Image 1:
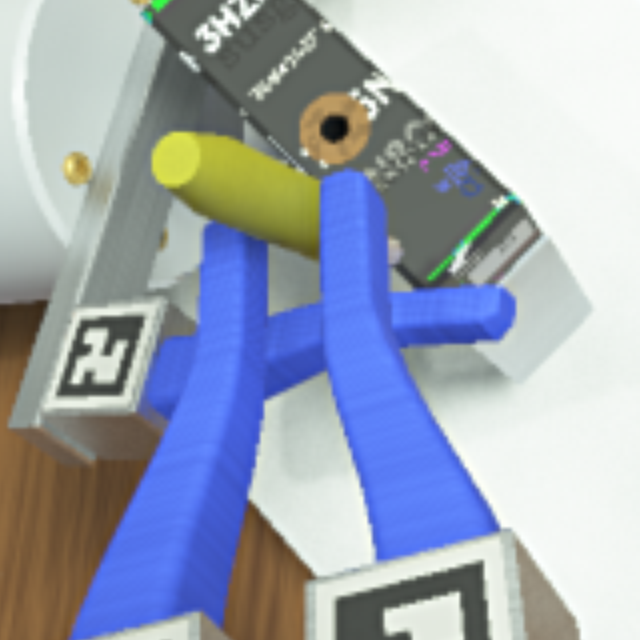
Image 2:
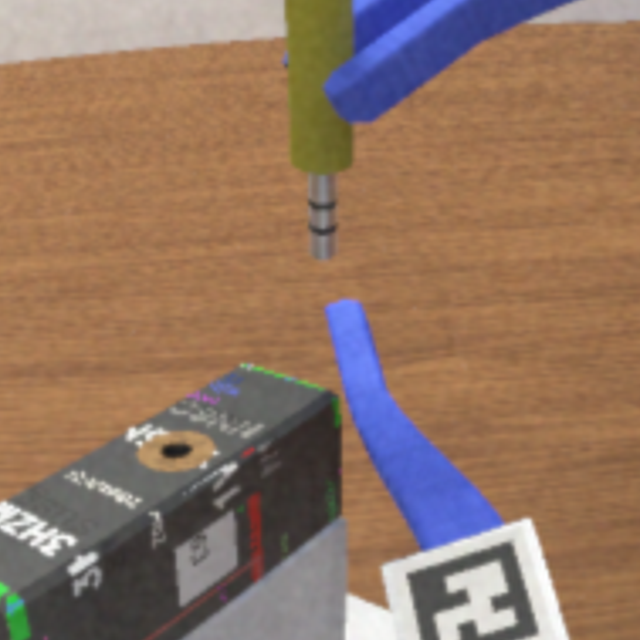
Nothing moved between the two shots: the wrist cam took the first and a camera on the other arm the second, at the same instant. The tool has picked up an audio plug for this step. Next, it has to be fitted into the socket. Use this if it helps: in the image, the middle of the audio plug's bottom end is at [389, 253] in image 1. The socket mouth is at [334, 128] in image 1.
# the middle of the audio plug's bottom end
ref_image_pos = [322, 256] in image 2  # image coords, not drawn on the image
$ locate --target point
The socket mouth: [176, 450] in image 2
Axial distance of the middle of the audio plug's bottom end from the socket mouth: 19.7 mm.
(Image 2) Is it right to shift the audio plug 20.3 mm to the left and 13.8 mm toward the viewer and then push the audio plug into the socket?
No. Tilt the audio plug's top 12° away from the viewer, pivoting on its tip. Then make that move, and guide it straight in.
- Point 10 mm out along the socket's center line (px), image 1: [314, 106]
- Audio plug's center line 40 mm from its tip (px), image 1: [214, 176]
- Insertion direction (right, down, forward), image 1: [0.28, 0.31, 0.91]
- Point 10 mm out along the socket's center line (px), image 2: [169, 380]
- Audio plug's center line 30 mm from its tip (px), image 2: [319, 38]
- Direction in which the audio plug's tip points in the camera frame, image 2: [0.11, 0.82, 0.56]
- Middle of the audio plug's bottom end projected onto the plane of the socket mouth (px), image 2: [327, 390]
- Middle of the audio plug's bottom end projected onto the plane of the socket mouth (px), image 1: [424, 284]
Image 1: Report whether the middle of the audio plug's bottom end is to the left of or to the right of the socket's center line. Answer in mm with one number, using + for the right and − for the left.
11.6
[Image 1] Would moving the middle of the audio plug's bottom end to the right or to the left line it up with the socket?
Left
